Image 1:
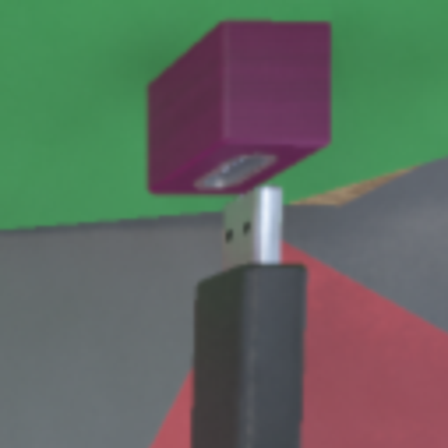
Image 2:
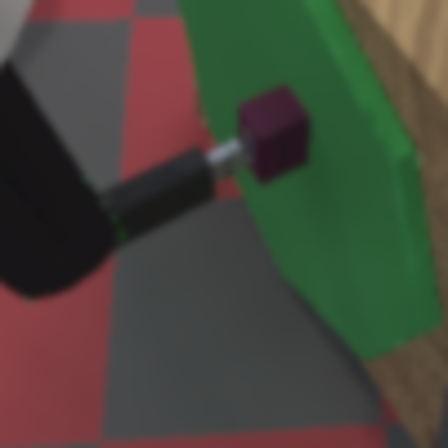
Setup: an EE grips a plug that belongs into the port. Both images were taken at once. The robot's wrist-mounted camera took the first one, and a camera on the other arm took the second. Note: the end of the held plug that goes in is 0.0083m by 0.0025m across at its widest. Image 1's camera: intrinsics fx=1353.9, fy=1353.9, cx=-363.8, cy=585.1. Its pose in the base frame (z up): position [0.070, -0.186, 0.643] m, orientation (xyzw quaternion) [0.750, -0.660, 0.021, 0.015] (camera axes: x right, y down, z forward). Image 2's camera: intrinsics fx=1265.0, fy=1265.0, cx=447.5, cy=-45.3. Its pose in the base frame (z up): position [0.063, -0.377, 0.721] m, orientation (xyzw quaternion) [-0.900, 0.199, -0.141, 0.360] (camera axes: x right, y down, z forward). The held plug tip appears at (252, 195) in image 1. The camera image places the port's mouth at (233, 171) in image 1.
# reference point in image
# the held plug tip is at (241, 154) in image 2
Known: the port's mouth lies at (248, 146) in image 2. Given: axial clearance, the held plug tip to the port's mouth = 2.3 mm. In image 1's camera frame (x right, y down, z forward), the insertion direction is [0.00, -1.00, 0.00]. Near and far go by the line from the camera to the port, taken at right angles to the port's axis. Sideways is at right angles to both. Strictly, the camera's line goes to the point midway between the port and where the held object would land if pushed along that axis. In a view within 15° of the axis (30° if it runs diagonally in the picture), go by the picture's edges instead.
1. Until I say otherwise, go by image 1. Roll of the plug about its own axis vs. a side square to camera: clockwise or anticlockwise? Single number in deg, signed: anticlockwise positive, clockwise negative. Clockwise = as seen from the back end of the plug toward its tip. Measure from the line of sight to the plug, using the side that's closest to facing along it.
-24
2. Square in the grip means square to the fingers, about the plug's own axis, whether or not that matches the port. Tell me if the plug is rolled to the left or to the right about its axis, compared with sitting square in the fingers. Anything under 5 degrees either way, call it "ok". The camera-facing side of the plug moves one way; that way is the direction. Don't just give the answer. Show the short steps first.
Across its tip, its midline runs from (238, 195) to (266, 195)
Square in the fingers, that would run from (238, 195) to (266, 195)
So it's rolled about 0°
Final answer: ok
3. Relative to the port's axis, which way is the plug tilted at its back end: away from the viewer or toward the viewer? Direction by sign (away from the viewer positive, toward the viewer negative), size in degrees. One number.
+3
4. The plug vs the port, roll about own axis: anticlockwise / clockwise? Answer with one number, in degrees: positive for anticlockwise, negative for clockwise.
+3
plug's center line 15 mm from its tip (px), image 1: (246, 361)
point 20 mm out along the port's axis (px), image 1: (234, 390)
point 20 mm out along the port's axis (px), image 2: (151, 191)
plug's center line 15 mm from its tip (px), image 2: (168, 191)
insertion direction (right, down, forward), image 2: [0.82, -0.34, 0.47]
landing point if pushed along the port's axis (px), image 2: (252, 149)
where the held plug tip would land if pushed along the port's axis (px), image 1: (252, 169)
